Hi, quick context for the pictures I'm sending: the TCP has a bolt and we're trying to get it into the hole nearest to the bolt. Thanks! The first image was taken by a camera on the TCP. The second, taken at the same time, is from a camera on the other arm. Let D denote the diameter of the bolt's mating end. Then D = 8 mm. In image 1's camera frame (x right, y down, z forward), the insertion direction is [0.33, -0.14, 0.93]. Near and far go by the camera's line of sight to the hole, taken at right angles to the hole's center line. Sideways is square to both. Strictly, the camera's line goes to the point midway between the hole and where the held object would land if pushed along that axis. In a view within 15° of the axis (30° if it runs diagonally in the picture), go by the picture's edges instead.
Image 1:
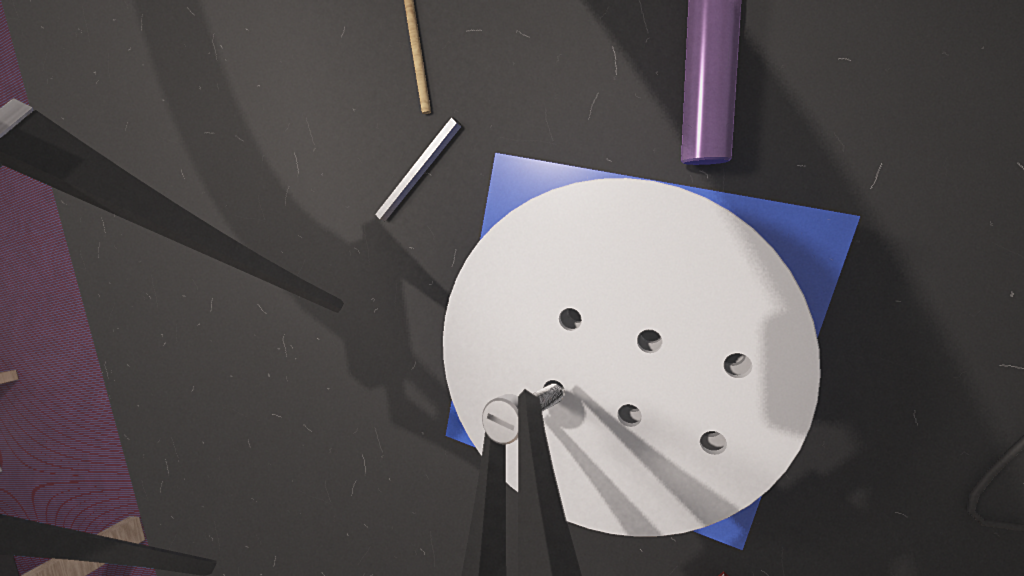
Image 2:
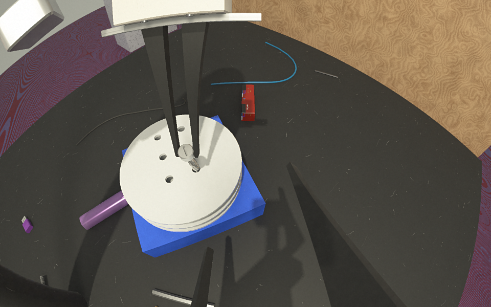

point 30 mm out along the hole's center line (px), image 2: [190, 153]
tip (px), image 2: [196, 167]
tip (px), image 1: [555, 393]
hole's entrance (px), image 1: [553, 390]
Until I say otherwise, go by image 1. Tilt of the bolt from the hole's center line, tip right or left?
right
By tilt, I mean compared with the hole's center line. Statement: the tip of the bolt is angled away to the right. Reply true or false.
true
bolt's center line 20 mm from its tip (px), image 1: [535, 403]
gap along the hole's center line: 0.9 mm
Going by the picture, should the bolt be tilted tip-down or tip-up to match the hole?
tip-up
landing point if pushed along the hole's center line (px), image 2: [196, 168]
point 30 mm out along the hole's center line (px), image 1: [533, 420]
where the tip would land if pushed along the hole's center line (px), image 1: [555, 392]
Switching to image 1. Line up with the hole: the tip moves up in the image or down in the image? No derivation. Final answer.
up
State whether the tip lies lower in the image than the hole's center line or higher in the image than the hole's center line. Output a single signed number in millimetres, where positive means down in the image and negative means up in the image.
0.7
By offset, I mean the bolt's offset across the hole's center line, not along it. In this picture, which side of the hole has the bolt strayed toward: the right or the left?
It has strayed toward the right.
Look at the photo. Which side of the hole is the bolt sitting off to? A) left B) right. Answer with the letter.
B
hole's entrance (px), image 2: [196, 168]
